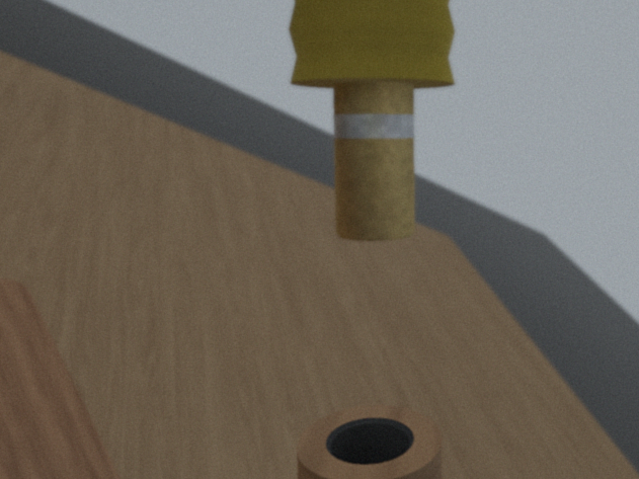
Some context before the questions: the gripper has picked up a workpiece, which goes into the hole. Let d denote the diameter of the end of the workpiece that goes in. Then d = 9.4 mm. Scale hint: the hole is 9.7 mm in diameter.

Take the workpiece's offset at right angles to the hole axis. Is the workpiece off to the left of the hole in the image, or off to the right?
It's off to the right.
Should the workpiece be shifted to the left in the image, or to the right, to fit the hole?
It should be shifted to the left.
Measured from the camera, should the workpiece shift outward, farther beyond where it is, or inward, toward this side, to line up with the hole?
Inward
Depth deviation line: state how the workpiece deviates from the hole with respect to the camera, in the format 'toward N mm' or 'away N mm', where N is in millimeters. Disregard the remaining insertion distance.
away 1.4 mm
